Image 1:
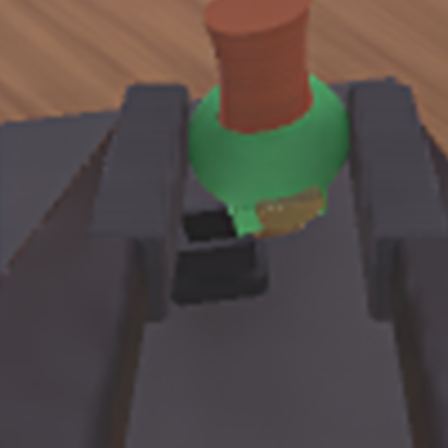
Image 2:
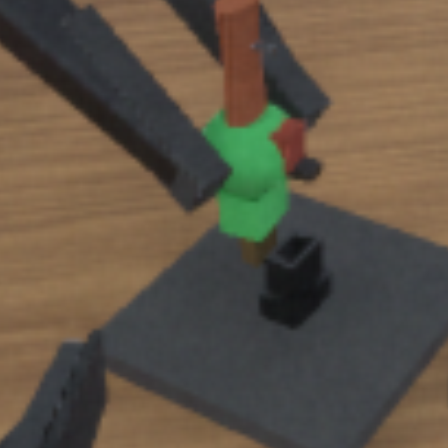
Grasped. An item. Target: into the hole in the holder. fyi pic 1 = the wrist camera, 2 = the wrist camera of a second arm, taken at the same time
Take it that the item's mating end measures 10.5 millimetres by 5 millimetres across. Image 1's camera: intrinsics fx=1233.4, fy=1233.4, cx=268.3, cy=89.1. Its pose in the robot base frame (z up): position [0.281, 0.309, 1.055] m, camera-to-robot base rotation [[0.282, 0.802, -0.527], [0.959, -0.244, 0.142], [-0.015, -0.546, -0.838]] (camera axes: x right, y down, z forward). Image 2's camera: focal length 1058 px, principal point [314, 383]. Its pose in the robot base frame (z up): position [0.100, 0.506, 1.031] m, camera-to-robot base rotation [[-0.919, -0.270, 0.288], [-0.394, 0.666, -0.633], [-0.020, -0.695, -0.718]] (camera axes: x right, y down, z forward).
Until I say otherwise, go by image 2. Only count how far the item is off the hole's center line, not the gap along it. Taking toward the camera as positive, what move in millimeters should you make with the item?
-6.8 mm
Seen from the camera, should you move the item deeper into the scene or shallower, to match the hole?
Deeper
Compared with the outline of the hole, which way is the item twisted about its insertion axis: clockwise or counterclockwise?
It's twisted counterclockwise.
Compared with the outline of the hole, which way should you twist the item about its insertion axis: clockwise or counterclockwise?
Twist it clockwise.
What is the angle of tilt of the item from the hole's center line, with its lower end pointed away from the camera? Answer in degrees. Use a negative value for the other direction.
-2.3
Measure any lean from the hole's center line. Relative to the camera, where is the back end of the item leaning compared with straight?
Away from the camera
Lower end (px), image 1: [275, 222]
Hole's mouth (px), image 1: [211, 225]
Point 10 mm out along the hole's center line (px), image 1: [208, 197]
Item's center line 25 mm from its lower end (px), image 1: [269, 150]
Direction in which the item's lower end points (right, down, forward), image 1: [0.04, 0.52, 0.85]
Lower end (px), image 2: [258, 254]
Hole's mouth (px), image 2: [293, 247]
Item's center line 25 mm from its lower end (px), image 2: [250, 162]
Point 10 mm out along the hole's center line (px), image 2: [291, 214]
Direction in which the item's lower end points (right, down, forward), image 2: [0.03, 0.72, 0.69]
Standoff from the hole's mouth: 3.9 mm
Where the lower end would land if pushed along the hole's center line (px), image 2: [259, 267]
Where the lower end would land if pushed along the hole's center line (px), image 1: [275, 233]
